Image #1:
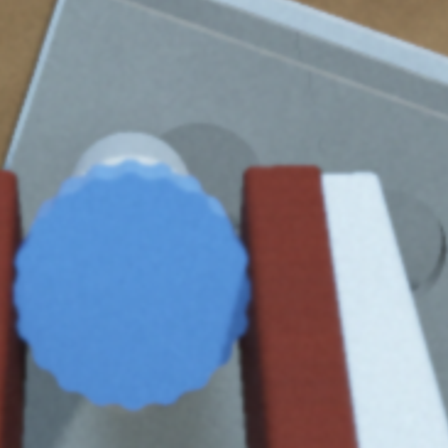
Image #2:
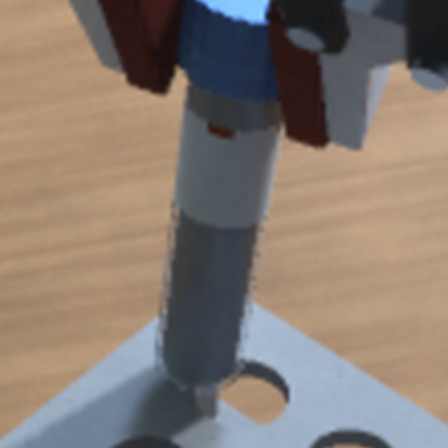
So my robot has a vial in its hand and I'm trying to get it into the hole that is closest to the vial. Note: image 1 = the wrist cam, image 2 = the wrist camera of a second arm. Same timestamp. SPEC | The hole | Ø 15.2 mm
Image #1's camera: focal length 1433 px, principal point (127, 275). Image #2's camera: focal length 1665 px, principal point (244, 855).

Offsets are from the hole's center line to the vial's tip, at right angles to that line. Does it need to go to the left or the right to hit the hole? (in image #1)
right

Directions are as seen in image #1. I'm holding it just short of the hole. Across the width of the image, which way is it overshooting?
To the left.

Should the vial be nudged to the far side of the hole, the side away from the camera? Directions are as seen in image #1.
No

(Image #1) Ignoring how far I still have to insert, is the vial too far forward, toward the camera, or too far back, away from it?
It's too far back.

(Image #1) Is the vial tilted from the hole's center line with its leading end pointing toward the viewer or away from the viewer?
away

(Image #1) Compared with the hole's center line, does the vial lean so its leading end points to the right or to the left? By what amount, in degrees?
2 degrees left

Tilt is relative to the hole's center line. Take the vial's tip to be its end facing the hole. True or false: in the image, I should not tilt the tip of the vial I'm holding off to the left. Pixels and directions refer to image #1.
True
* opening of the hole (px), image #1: (199, 187)
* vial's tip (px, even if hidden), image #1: (130, 193)
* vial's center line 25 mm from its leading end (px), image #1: (130, 223)
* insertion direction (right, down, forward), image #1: [0.06, -0.32, 0.95]
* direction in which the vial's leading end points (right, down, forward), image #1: [0.00, -0.18, 0.98]
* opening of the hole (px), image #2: (242, 393)
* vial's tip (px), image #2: (197, 367)
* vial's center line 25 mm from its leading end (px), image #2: (217, 228)
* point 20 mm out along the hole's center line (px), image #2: (246, 295)
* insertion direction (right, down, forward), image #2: [-0.03, 0.49, 0.87]
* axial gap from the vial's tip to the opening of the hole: 2.7 mm
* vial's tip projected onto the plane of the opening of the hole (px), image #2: (196, 379)
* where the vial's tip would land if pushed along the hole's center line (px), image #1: (131, 186)

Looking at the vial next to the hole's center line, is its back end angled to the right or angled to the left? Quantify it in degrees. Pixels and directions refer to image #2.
6 degrees right

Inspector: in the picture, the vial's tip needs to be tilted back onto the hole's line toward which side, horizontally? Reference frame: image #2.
Right
